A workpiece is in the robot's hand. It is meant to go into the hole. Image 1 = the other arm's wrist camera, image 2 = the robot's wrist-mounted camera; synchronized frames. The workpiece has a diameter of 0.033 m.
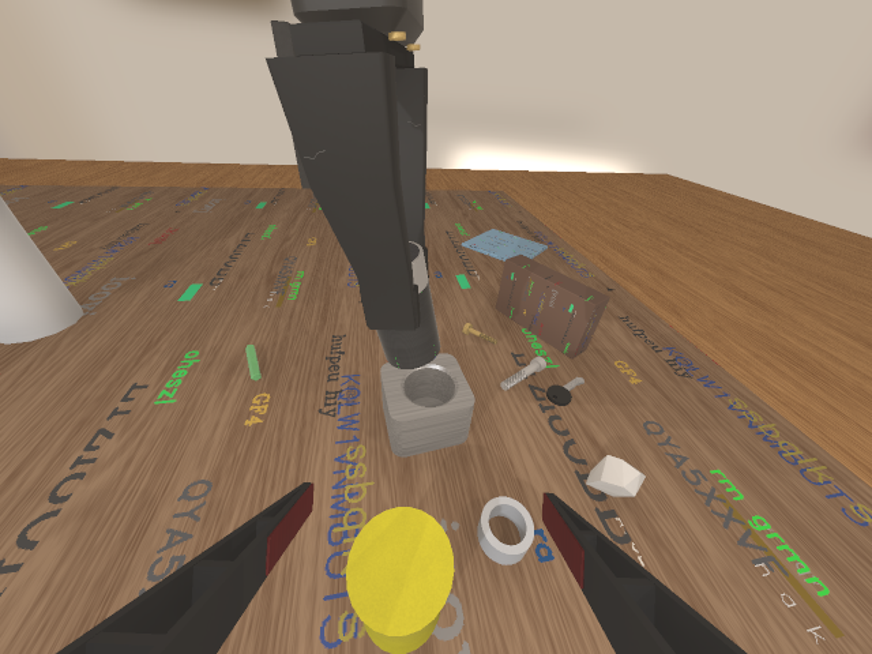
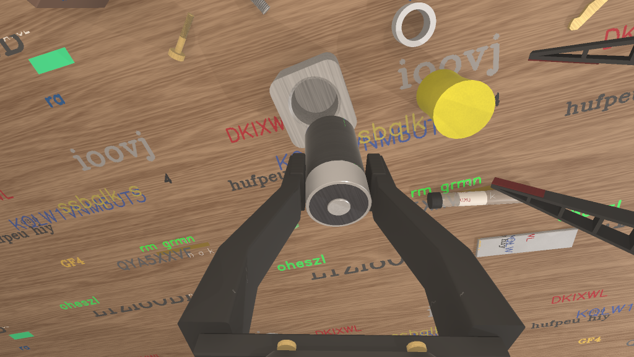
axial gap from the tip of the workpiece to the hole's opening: 41 mm
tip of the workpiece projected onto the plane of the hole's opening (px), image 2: (328, 117)
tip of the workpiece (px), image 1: (412, 349)
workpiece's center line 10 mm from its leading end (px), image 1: (409, 336)

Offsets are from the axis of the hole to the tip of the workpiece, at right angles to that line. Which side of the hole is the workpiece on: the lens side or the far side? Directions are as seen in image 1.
the lens side

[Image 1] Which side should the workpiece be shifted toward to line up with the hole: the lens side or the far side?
the far side

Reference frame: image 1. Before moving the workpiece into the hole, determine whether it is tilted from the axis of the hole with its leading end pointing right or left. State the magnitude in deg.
right, 11 deg
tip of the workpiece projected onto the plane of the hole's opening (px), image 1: (412, 394)
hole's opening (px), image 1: (429, 384)

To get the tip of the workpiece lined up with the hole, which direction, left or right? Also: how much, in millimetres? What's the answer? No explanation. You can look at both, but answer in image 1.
right, 12 mm

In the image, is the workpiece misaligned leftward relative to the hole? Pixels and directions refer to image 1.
Yes
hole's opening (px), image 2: (314, 103)

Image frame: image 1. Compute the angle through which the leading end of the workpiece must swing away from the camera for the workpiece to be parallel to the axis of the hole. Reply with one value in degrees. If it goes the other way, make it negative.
-2
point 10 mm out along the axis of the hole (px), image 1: (430, 374)
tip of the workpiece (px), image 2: (330, 137)
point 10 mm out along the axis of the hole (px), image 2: (314, 107)

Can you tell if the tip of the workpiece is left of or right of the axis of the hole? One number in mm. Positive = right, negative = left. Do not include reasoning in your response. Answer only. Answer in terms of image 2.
+11
